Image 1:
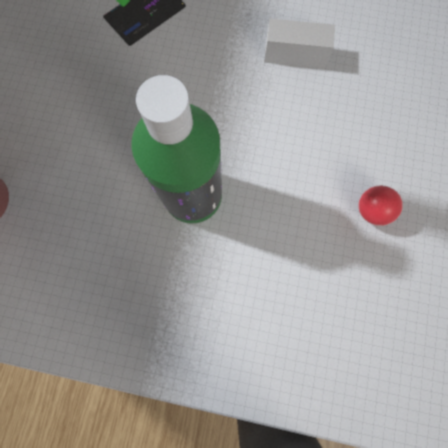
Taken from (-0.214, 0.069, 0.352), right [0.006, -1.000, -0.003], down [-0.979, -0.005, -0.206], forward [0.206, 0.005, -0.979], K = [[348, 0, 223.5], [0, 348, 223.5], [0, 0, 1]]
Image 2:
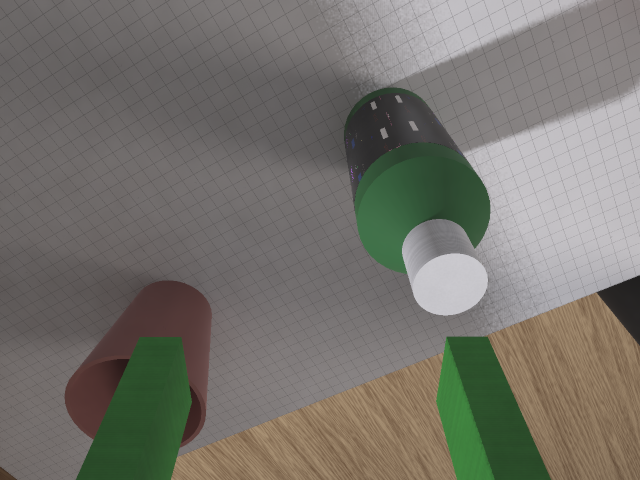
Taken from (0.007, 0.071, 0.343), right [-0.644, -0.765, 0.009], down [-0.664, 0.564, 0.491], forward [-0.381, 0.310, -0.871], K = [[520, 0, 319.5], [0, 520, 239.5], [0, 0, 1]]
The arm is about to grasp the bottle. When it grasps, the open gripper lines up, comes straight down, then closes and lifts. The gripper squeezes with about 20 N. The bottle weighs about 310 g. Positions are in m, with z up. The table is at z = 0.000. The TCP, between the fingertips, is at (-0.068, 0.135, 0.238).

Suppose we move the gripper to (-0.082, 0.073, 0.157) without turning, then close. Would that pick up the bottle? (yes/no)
no
